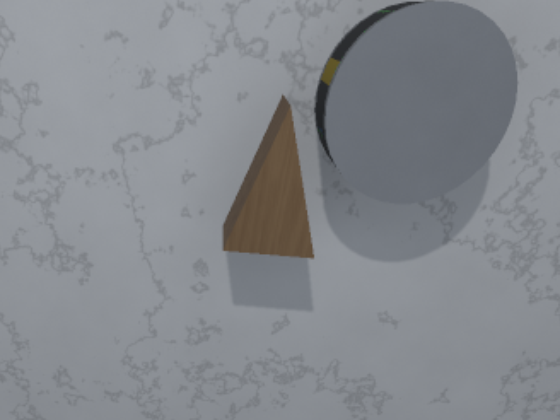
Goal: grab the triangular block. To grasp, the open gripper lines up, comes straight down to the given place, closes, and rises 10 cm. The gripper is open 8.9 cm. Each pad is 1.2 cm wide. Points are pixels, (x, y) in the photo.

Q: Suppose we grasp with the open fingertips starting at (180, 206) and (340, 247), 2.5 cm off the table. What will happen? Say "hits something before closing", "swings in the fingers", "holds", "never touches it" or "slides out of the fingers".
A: holds
